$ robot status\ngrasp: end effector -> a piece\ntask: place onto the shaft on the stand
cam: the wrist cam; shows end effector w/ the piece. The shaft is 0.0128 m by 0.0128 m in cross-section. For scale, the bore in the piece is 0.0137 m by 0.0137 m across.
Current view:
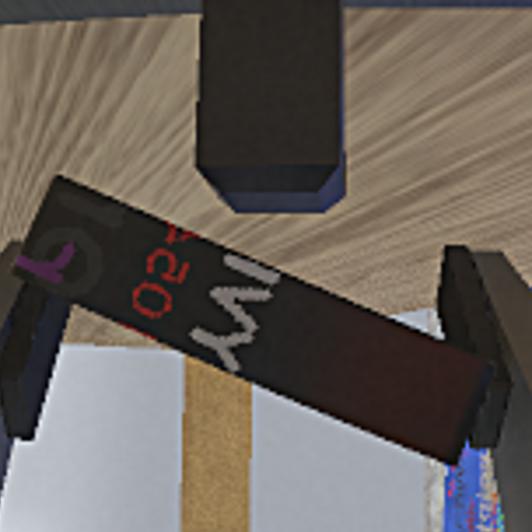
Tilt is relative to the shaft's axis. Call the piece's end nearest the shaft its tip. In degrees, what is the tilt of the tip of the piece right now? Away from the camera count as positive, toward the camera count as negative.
-2.7°

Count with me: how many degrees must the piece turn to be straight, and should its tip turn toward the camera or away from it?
2.7 degrees, away from the camera.

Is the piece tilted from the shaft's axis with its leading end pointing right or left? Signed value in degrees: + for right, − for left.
22.3

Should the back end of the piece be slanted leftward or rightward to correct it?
It should be slanted rightward.
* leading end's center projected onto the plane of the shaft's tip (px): (274, 203)
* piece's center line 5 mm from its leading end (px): (250, 336)
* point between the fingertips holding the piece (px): (255, 271)
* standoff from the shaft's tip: 7.8 mm
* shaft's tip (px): (274, 203)

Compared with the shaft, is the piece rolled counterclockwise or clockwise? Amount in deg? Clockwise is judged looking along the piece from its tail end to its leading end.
clockwise, 7.7 degrees

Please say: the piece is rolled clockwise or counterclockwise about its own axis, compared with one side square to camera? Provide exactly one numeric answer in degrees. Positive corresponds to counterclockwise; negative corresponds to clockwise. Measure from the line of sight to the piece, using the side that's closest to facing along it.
1.2
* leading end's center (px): (272, 286)
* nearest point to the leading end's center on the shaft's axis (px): (272, 286)
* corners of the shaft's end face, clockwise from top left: (219, 193), (318, 192), (324, 212), (234, 213)
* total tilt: 22.5 degrees
